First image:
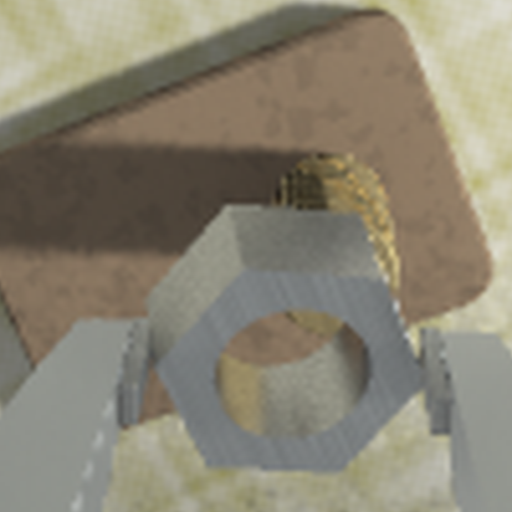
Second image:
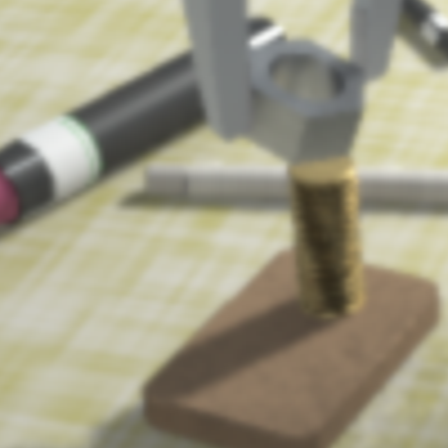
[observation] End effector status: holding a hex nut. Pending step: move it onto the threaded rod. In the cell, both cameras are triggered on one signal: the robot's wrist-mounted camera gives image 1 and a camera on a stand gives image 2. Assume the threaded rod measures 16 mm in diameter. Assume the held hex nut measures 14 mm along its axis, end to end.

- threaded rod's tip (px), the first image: (335,276)
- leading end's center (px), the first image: (275,305)
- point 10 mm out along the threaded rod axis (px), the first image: (336,300)
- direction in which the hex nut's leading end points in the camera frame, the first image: [-0.10, -0.53, 0.84]
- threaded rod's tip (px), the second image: (321,164)
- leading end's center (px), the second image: (292,125)
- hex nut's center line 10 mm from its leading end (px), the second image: (303,89)
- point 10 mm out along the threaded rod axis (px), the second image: (318,125)
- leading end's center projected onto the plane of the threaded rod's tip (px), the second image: (296,175)
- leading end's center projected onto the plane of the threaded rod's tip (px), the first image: (276,274)

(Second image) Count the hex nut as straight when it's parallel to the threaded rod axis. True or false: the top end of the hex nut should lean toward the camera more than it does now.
False

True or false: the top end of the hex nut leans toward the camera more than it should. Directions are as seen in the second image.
True

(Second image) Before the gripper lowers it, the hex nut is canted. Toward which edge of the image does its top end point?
Right

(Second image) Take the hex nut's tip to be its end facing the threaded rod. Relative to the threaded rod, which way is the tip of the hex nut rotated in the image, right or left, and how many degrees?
Left, 17 degrees

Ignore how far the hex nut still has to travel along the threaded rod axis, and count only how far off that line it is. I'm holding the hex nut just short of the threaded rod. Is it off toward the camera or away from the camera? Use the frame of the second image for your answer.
It's off toward the camera.

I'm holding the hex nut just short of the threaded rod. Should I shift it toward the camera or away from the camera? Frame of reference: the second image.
I should shift it away from the camera.
